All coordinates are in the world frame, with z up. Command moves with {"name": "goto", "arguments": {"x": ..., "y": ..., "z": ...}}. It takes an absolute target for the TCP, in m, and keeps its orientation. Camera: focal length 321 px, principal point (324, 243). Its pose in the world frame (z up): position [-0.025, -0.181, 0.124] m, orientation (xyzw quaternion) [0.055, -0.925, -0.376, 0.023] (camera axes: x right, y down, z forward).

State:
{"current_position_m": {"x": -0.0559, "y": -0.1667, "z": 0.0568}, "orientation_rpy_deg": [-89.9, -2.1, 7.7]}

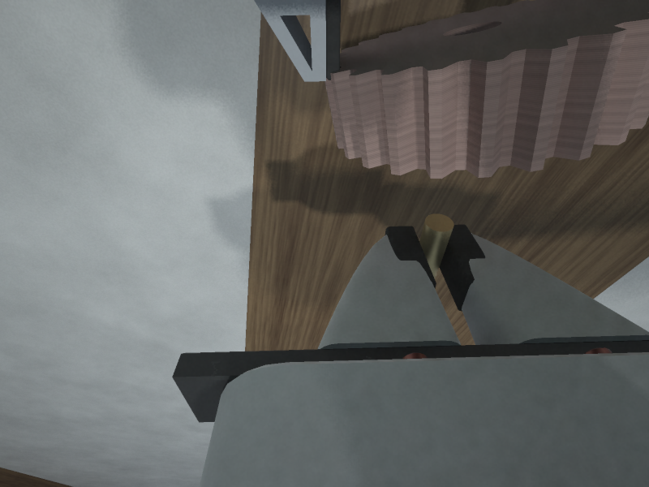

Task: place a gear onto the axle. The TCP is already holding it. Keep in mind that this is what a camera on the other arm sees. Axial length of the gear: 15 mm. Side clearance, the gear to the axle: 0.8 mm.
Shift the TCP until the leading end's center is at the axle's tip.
{"name": "goto", "arguments": {"x": -0.0632, "y": -0.1345, "z": 0.0529}}
